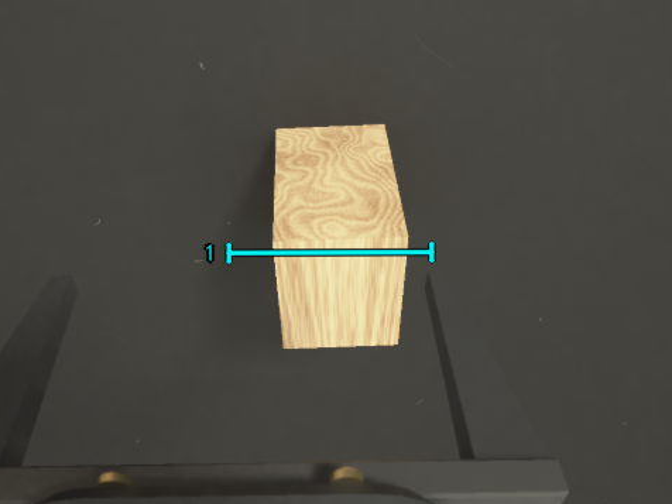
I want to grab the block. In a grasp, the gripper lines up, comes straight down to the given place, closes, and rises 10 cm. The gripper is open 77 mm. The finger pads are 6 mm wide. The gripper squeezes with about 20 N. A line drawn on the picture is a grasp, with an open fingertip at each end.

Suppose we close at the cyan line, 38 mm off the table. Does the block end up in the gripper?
Yes
